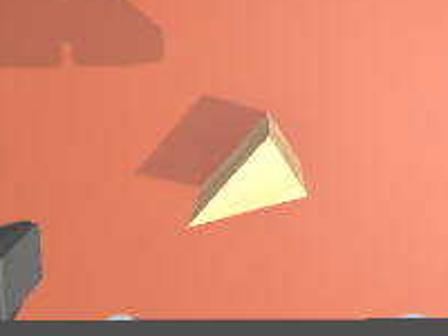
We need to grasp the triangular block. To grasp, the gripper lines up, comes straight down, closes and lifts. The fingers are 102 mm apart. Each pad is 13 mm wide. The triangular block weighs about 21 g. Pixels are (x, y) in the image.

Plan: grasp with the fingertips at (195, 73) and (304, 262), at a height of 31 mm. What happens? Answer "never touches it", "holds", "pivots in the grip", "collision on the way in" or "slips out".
holds
